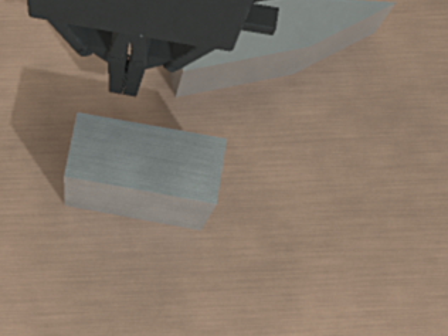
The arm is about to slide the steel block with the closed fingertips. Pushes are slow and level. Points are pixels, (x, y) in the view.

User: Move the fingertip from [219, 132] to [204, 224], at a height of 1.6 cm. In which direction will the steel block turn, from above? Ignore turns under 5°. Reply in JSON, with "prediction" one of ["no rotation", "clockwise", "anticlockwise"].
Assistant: {"prediction": "clockwise"}
